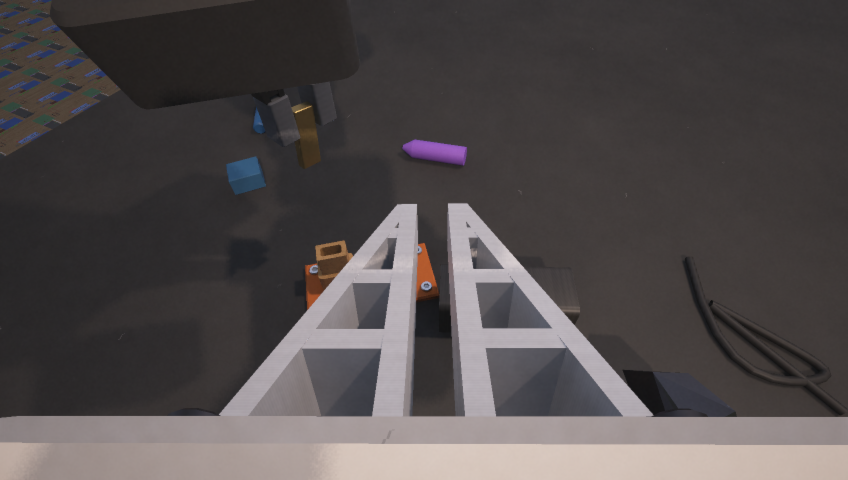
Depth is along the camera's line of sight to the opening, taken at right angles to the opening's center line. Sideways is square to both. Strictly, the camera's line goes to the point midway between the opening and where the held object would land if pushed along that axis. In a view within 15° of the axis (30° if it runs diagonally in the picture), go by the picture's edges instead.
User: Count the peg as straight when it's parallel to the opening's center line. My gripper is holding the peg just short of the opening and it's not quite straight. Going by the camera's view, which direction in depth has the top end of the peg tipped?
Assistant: Away from the camera
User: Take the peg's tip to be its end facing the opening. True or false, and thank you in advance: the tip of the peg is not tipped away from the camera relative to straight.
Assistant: True
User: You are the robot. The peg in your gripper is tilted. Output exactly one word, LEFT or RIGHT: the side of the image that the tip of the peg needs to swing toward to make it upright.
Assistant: RIGHT
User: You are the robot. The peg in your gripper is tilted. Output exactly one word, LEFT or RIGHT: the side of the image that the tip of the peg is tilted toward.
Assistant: LEFT
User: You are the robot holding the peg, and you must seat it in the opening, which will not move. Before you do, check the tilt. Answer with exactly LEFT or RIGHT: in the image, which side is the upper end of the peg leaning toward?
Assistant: RIGHT
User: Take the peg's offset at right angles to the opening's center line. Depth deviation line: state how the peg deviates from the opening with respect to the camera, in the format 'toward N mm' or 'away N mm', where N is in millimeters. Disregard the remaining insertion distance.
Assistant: away 14.8 mm
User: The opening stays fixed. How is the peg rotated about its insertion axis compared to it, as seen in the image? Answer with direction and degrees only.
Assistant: counterclockwise 35 degrees
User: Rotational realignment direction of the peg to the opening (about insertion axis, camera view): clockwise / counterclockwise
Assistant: clockwise
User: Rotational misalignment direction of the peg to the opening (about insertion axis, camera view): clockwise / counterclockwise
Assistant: counterclockwise
